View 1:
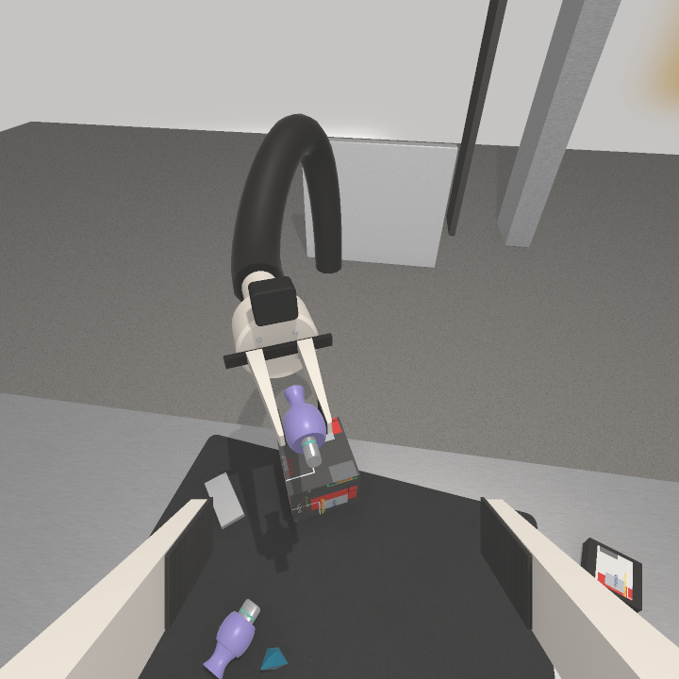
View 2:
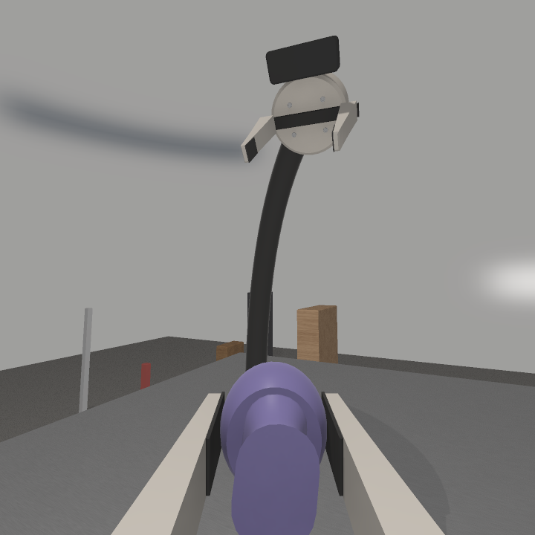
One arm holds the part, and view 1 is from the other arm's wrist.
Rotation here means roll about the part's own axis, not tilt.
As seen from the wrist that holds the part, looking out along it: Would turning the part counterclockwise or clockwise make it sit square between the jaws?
counterclockwise
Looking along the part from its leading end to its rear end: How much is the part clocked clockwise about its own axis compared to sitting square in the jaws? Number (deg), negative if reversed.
-7
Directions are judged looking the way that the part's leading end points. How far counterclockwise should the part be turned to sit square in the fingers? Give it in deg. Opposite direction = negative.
+7
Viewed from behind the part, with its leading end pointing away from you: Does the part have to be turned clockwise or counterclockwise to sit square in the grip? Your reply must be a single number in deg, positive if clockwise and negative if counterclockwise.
-7
